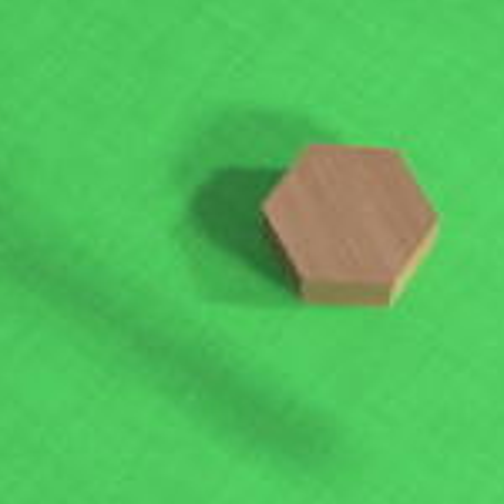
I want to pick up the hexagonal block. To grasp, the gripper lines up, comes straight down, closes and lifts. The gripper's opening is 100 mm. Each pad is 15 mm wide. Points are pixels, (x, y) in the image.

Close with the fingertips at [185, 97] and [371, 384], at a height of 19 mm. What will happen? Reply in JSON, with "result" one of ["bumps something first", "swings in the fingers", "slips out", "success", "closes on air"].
{"result": "closes on air"}
